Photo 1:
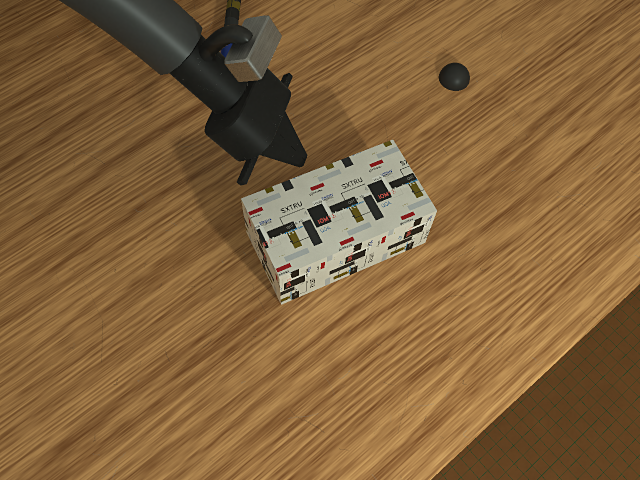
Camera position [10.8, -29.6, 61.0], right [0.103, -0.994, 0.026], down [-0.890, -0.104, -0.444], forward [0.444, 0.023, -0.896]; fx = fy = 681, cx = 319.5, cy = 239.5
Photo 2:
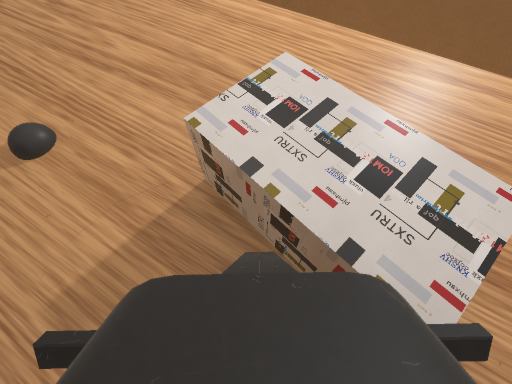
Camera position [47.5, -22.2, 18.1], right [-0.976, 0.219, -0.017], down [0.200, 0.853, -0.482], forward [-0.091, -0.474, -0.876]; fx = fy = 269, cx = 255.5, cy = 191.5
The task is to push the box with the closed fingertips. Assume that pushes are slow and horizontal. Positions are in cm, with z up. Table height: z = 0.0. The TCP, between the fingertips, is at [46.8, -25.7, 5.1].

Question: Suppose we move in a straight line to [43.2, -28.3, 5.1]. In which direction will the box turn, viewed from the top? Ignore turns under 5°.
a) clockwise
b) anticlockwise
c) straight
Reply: c

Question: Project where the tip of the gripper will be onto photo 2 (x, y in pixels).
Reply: [312, 195]
